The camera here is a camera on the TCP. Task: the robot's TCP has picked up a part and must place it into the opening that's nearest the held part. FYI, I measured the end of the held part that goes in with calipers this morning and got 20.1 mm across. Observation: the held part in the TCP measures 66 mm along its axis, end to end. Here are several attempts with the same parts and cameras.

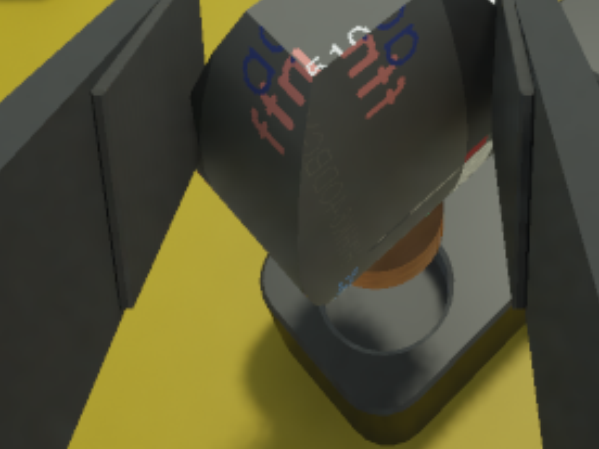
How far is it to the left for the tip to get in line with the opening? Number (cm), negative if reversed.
0.0

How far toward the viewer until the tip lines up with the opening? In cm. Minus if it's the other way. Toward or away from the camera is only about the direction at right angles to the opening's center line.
0.0
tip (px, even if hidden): (378, 232)
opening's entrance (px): (385, 283)
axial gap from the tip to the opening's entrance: 2.5 cm

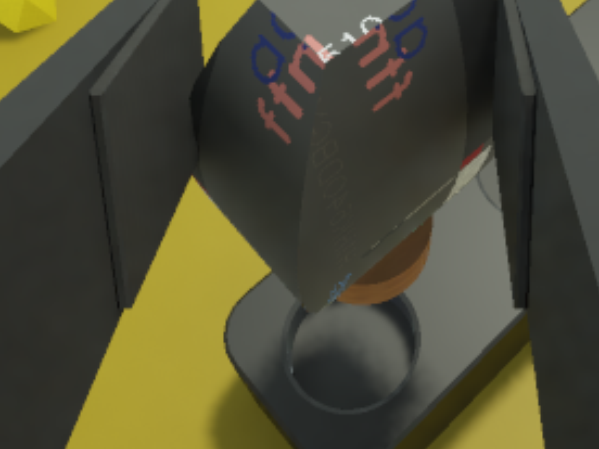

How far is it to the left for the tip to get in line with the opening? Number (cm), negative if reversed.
0.5

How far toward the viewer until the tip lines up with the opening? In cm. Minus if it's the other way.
0.4
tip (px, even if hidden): (363, 249)
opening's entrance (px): (350, 339)
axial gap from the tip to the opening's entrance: 2.9 cm

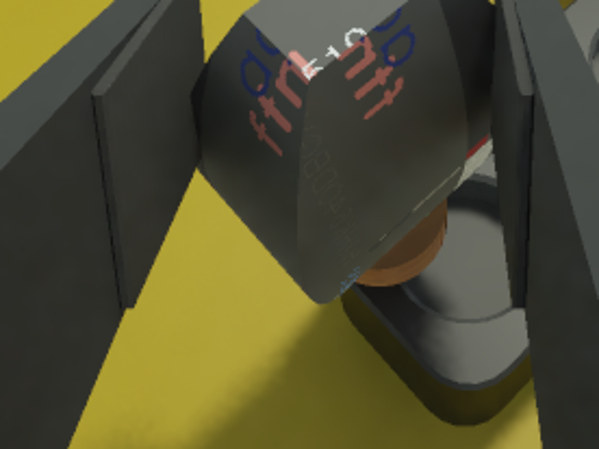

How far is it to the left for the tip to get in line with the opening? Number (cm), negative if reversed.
-1.3

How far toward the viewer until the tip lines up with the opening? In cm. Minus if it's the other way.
0.2
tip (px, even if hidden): (382, 229)
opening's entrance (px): (466, 244)
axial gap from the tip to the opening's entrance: 0.4 cm

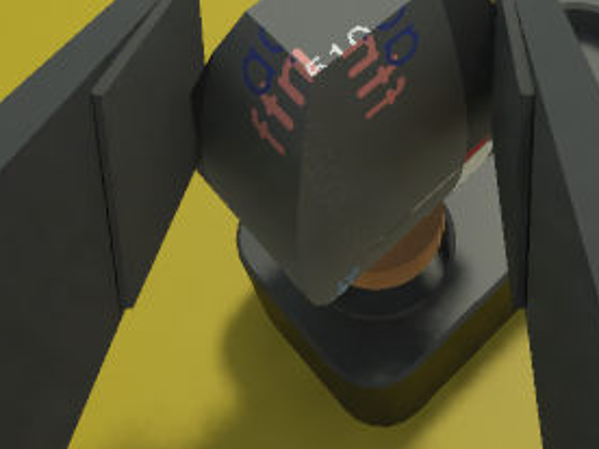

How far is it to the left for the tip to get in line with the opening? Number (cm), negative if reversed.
0.0

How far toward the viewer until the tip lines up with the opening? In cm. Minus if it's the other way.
0.1
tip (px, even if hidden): (378, 232)
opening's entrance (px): (378, 240)
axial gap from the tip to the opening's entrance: 0.1 cm

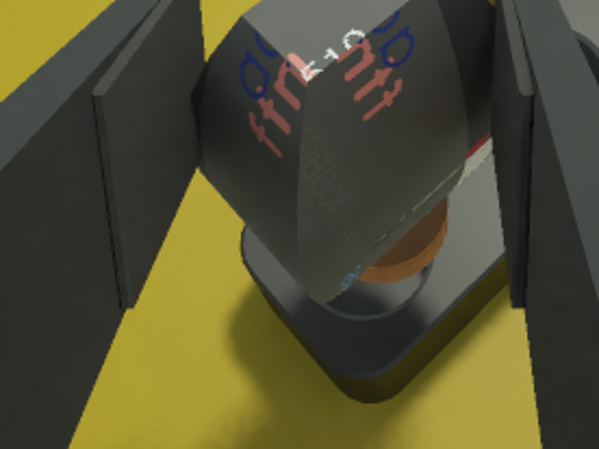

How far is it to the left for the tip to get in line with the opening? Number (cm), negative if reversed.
0.4

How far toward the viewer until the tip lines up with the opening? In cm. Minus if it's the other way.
-0.3
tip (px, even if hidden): (384, 226)
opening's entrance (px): (365, 248)
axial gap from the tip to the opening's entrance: 2.1 cm

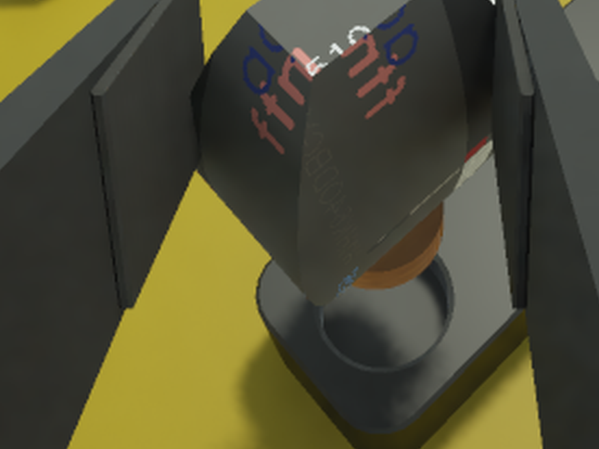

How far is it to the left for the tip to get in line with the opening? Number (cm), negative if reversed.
0.1

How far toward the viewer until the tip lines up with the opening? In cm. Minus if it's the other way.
0.3
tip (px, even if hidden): (378, 233)
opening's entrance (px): (383, 298)
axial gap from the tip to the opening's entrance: 2.3 cm

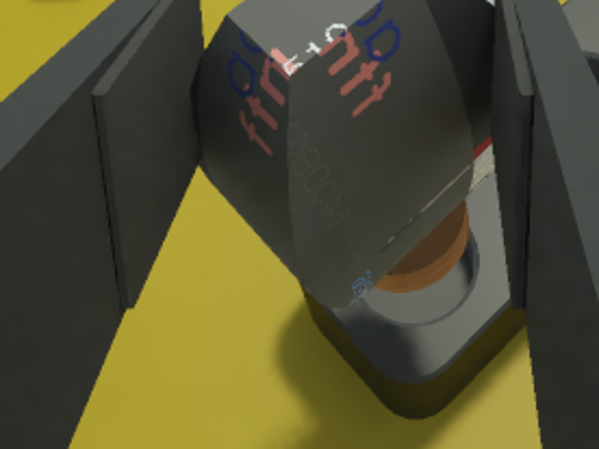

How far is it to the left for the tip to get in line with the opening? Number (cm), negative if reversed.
-0.1

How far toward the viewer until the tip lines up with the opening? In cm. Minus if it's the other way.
-0.7
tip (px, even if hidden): (406, 236)
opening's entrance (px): (413, 259)
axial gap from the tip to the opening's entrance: 3.0 cm

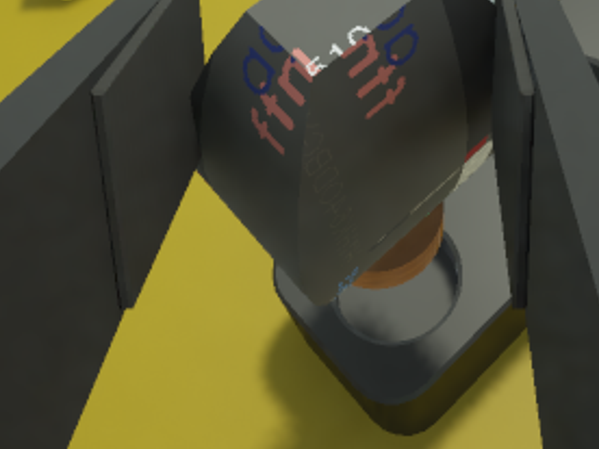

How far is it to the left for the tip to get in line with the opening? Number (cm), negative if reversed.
-0.1

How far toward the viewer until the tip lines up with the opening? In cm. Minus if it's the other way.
-0.2
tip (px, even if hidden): (378, 232)
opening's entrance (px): (394, 275)
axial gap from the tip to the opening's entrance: 2.7 cm
